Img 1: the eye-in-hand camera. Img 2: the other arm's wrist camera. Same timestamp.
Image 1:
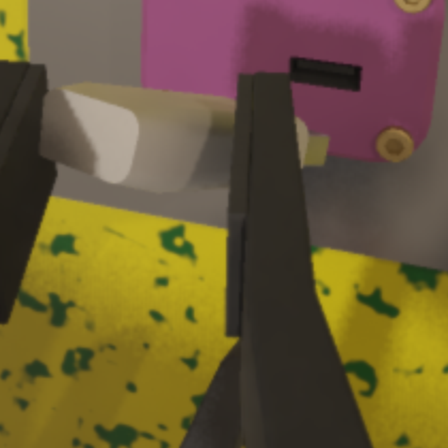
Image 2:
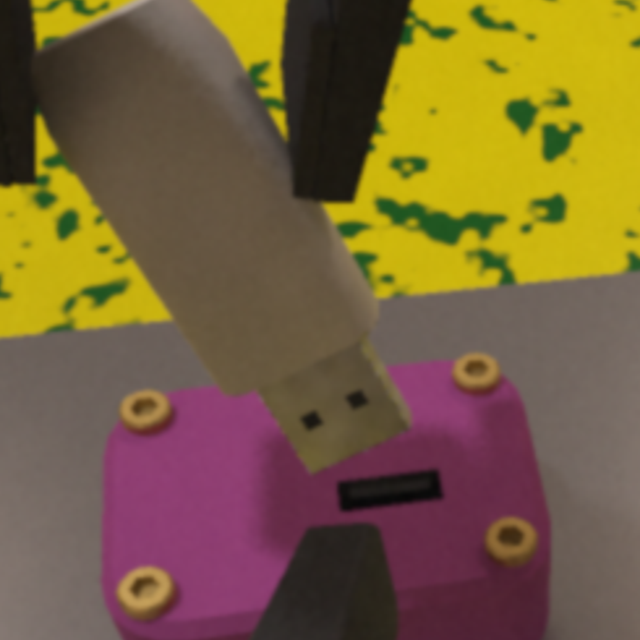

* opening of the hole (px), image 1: (324, 74)
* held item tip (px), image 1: (293, 140)
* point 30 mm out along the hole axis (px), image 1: (294, 161)
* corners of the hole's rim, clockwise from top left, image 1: (289, 55), (362, 66), (359, 92), (287, 81)
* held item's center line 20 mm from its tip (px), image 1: (222, 138)
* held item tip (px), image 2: (362, 444)
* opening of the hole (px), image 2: (390, 490)
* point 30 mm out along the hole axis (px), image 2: (365, 308)
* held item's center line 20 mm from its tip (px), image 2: (262, 284)
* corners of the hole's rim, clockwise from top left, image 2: (336, 481), (438, 468), (444, 499), (339, 513)
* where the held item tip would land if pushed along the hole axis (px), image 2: (374, 526)
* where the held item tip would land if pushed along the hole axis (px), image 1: (308, 99)
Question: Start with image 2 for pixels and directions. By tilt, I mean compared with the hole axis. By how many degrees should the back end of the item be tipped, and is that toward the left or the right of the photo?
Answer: 21°, toward the right.
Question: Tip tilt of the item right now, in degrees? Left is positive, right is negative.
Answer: -21°
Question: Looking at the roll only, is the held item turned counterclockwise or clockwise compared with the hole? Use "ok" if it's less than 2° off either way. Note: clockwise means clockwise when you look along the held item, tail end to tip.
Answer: ok
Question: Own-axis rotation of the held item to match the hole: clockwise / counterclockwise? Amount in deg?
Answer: 0°
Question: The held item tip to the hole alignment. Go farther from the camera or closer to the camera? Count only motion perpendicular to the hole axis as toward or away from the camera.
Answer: farther
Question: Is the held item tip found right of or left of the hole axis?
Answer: left
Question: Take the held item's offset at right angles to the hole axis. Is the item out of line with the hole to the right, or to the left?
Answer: left
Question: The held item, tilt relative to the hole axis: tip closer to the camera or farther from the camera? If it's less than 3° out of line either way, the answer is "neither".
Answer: closer
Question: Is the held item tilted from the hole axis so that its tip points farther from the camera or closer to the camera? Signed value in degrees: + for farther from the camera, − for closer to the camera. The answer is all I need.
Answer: -25
